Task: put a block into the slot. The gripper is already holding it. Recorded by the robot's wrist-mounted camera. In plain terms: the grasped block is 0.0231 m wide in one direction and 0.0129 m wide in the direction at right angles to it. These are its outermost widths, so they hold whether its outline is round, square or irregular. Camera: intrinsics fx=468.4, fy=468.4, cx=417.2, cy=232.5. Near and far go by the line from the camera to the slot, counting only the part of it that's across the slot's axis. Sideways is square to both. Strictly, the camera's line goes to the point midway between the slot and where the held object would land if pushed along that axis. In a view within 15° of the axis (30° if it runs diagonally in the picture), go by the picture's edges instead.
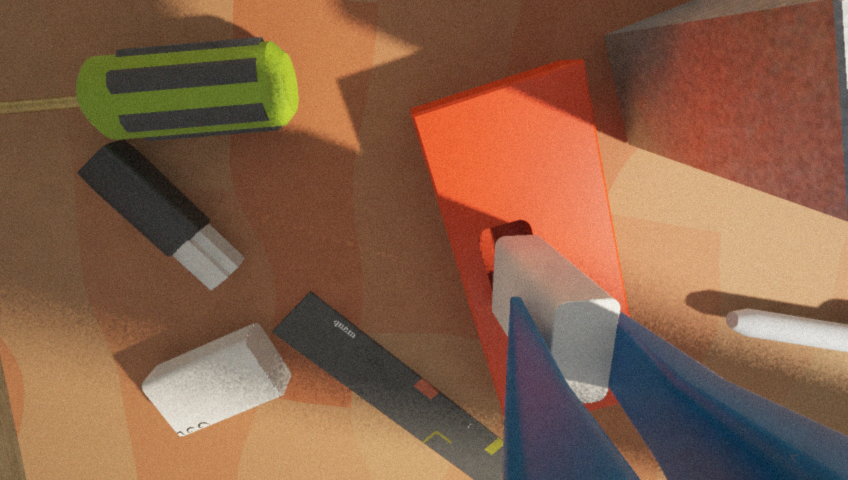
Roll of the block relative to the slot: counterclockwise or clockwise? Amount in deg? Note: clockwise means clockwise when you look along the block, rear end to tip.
Clockwise, 17.4°
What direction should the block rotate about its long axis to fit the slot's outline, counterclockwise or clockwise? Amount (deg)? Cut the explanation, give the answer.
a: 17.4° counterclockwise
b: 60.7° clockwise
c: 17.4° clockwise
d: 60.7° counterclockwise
a
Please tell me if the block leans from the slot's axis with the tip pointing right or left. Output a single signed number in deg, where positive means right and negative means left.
-6.5
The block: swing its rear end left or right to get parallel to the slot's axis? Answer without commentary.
Left
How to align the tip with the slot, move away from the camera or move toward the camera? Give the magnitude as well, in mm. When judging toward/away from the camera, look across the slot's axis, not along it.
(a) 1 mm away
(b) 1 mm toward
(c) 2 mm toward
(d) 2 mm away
c
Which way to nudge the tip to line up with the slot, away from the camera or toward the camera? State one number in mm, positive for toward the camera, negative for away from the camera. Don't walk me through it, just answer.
2
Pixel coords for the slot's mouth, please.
[512, 265]
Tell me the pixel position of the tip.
[516, 276]
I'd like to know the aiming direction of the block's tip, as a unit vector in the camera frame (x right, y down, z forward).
[-0.14, -0.31, 0.94]
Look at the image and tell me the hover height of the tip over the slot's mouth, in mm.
3 mm
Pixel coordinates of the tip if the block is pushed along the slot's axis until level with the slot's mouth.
[514, 271]
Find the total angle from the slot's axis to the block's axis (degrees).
6.9°
